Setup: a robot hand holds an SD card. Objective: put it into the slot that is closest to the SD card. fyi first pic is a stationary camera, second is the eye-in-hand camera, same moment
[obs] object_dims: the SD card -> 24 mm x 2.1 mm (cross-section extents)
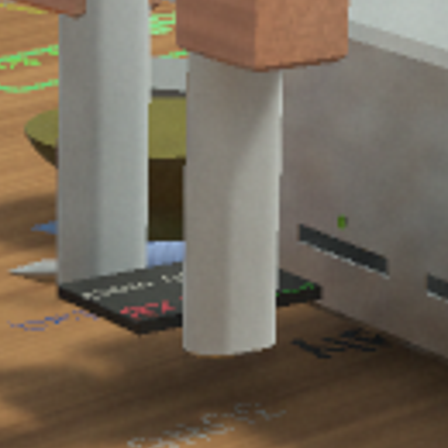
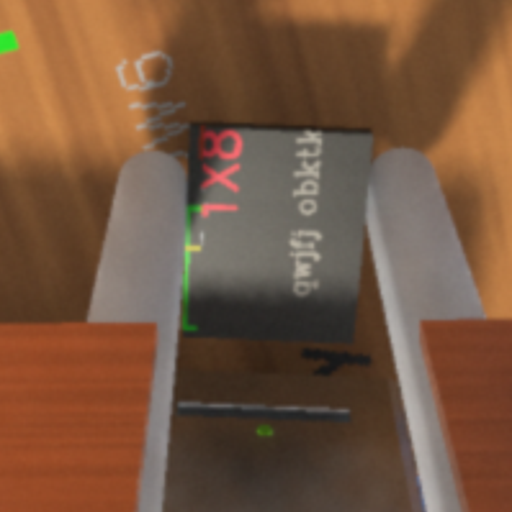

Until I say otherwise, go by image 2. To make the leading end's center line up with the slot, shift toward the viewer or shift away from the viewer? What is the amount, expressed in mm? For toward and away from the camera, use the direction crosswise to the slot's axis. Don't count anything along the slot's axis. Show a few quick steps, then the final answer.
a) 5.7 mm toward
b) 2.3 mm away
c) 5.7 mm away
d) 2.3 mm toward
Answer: Image 2: leading end at [267, 337], slot at [263, 412]
Image 1: leading end at [279, 274], slot at [342, 249]
Let g be the gap along the axis, d the offset away from image 2's camera, and s the offset to the right in image 2
s ≈ -0.1 mm
In image 2 it looks 10.4 mm out along the axis: 0.8 g + 0.6 d = 10.4
In image 1 it looks 2.2 mm across the axis (down is positive): 0.94 d - 0.35 s = 2.2
Solving: g = 11.3 mm, d = 2.3 mm
So: d
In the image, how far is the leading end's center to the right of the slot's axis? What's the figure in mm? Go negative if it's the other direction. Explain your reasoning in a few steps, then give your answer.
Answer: Leading end at [267, 337], slot at [263, 412]
Gap along the axis ≈ 11.3 mm
Pushed straight in, it lands at [263, 403]
Its miss has a component of 0.9 px to the left
Scale that way ≈ 6.93 px/mm
Offset = 0.9 / 6.93 = 0.1 mm
So: -0.1
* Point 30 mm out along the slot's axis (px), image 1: [173, 275]
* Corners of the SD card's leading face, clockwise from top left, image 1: [237, 250], [322, 285], [322, 299], [237, 263]
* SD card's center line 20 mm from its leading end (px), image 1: [166, 296]
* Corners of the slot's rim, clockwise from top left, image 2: [179, 403], [348, 410], [349, 421], [178, 414]
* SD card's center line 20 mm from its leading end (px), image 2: [275, 209]
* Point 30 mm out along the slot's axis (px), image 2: [276, 228]
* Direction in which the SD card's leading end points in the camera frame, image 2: [-0.04, 0.92, 0.38]
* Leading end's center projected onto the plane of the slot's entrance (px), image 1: [341, 264]
